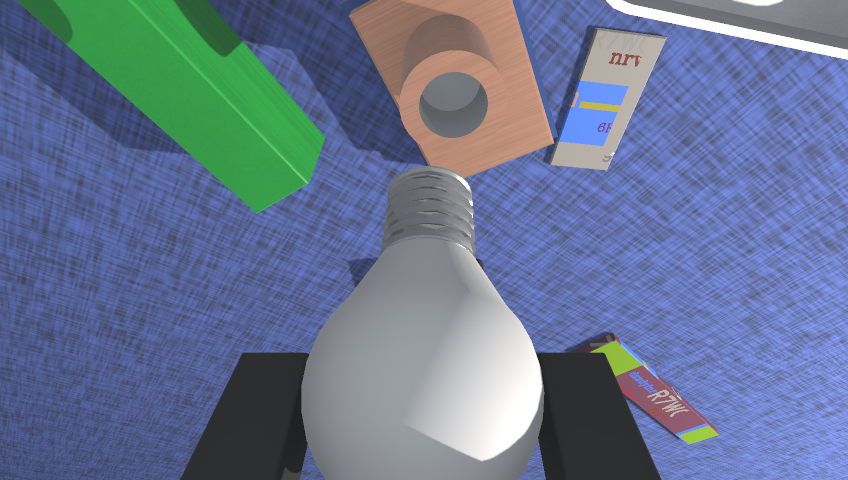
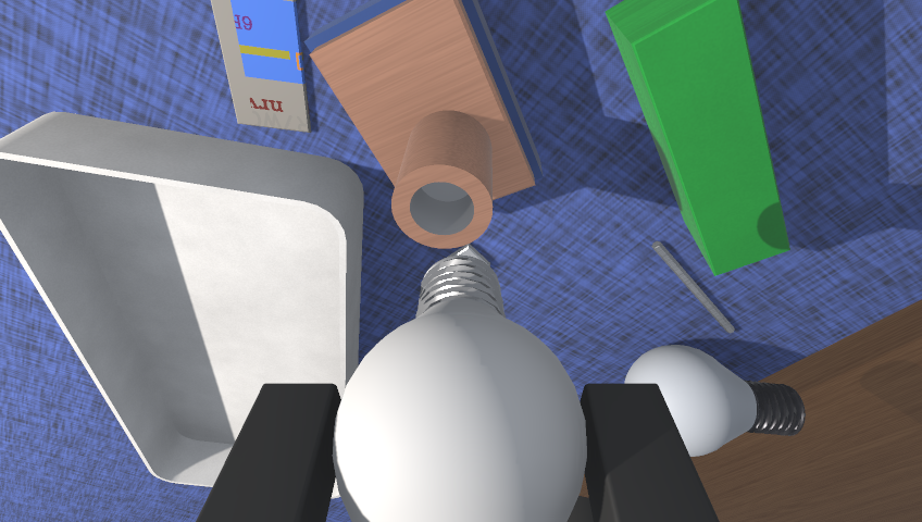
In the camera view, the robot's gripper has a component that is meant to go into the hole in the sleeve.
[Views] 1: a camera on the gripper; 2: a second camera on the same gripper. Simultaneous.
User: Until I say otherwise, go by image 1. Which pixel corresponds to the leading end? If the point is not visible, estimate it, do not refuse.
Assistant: (430, 194)

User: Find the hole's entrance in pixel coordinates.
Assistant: (453, 106)

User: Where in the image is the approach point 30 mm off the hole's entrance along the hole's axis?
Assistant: (463, 169)

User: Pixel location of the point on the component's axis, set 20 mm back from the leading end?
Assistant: (427, 282)

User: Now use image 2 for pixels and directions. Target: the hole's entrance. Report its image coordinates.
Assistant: (442, 209)

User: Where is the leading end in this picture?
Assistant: (460, 288)

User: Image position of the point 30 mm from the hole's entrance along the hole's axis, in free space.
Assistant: (431, 287)

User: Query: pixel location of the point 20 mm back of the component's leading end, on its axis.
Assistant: (460, 350)

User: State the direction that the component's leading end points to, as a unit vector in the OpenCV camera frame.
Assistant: [-0.02, -0.46, 0.89]

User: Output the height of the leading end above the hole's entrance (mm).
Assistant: 33.5

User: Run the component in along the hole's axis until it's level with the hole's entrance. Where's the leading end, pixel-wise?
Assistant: (466, 199)

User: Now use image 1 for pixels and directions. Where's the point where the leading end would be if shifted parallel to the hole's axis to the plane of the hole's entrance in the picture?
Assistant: (427, 119)

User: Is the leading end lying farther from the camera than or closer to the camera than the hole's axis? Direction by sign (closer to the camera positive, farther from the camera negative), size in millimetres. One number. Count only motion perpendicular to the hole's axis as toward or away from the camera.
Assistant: -2.7

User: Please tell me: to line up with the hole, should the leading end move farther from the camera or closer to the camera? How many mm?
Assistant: 2.7 mm closer

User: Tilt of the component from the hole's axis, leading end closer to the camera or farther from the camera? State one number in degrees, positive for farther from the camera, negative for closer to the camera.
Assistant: -12.5

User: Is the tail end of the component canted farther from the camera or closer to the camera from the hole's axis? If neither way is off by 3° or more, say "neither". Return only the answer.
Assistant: farther

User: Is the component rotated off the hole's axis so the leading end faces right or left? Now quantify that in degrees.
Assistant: 4.1° right

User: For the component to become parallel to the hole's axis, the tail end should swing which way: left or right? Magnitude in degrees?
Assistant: 4.1° right

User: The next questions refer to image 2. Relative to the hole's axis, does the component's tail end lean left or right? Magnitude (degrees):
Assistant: 1.4° right
